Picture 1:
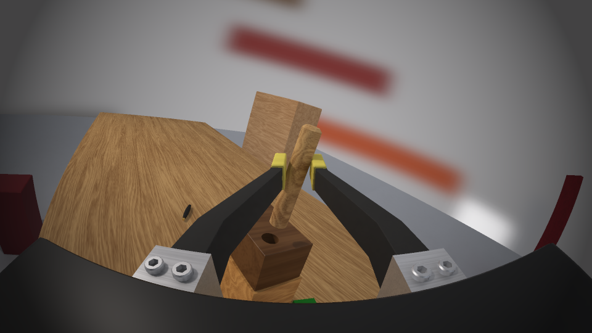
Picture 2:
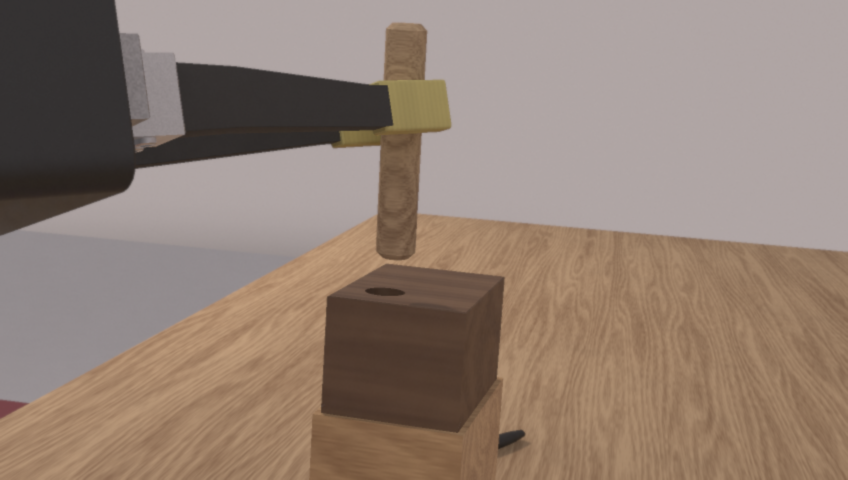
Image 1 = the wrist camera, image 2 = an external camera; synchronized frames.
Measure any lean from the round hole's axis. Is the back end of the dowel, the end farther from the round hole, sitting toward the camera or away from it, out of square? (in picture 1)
Toward the camera
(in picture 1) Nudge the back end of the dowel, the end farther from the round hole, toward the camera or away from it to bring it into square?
Away from it
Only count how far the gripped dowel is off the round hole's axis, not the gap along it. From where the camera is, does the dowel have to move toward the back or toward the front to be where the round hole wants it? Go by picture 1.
front
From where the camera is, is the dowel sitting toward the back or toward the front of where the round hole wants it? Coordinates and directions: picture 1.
back
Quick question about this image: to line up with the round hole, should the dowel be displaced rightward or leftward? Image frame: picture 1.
It should be displaced leftward.
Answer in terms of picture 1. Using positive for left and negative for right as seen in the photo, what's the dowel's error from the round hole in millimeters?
-2.2 mm
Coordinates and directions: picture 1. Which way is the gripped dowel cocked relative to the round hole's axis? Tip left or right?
Left
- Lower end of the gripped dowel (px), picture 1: (277, 225)
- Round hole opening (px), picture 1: (270, 238)
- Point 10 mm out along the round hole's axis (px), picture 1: (273, 227)
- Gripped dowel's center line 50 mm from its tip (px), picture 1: (300, 162)
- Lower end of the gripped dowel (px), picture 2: (395, 257)
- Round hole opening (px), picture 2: (385, 291)
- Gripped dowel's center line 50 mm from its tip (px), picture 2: (402, 102)
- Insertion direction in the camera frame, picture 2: [-0.06, 0.99, 0.16]
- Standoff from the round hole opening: 11.9 mm
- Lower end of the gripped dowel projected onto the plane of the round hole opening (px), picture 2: (393, 292)
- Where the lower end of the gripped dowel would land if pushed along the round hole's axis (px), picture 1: (273, 238)
